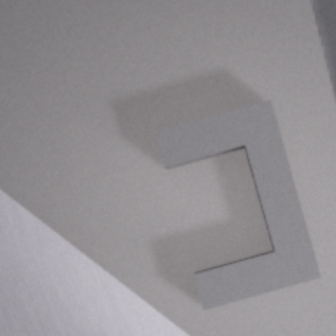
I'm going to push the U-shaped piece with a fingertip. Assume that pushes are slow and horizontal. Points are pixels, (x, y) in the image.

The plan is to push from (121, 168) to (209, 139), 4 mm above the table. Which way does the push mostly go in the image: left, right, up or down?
right

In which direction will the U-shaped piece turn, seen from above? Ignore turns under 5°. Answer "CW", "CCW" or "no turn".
CW
